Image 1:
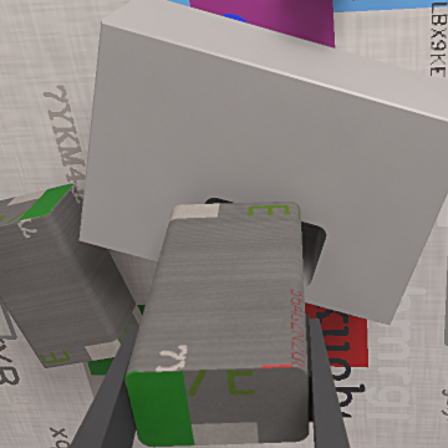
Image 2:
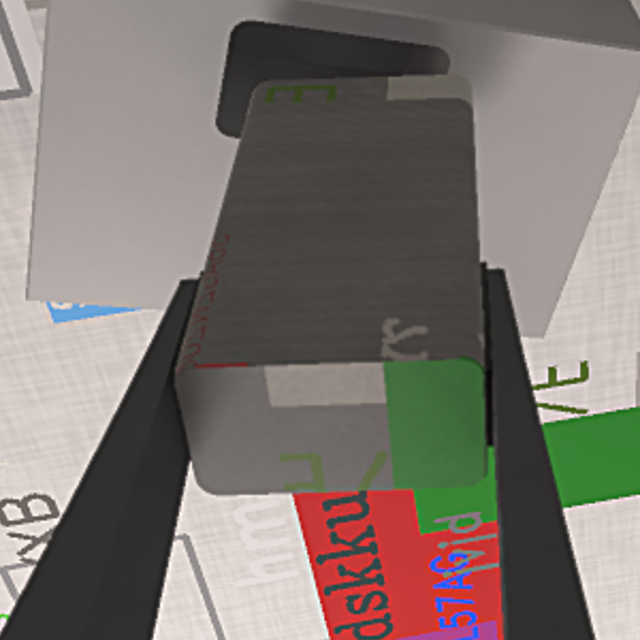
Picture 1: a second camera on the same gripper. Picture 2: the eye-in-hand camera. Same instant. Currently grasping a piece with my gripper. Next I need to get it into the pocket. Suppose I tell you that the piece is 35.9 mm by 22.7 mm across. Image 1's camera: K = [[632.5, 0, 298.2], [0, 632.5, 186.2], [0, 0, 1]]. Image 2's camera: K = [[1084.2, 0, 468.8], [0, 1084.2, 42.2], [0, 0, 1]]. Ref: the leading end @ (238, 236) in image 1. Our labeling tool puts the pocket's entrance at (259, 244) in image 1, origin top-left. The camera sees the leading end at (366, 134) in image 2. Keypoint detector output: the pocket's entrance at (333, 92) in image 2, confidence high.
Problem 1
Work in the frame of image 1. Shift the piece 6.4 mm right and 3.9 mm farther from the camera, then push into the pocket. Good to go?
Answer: No. Tilt the piece's rear end 7° left, pivoting on its leading end. Roll it 16° clockwise, as seen from its rear end. Then make that move, and push it straight in.
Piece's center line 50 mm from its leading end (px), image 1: (224, 367)
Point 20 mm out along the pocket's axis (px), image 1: (247, 285)
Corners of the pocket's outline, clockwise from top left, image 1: (206, 194), (329, 228), (308, 290), (192, 258)
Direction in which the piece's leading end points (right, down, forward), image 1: [-0.02, -0.50, 0.86]
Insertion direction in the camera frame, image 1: [0.10, -0.48, 0.87]
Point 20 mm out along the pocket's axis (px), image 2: (338, 165)
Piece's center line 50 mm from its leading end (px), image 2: (343, 359)
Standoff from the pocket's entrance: 4.9 mm
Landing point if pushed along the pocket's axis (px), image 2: (364, 117)
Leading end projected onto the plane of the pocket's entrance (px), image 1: (241, 227)
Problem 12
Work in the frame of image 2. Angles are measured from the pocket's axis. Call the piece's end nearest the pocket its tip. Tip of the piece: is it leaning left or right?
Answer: Right.
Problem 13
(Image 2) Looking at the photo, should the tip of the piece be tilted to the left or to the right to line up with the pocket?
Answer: To the left.
